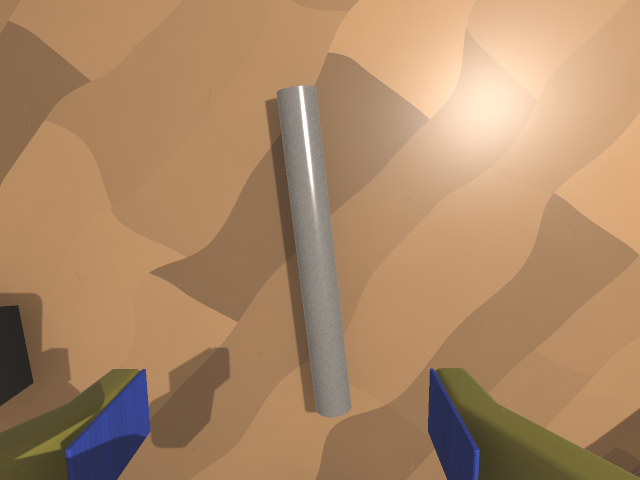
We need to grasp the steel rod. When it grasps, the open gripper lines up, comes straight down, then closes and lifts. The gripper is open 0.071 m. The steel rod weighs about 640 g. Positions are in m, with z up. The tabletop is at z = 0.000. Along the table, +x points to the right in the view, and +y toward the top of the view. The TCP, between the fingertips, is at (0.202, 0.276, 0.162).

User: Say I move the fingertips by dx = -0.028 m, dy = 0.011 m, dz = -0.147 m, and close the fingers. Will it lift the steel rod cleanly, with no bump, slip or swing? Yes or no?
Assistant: No

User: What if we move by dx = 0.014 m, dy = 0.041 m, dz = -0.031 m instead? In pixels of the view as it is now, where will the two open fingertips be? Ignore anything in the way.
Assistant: (225, 224) and (452, 222)

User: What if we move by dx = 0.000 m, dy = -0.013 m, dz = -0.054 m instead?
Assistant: (209, 356) and (392, 355)

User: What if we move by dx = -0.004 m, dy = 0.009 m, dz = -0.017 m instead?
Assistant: (158, 339) and (402, 338)

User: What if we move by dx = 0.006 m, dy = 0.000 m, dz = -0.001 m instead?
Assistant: (173, 399) and (452, 399)

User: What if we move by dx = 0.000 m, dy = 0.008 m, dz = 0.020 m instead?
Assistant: (105, 415) and (455, 415)

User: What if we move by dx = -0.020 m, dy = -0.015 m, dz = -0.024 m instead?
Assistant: (120, 402) and (343, 402)
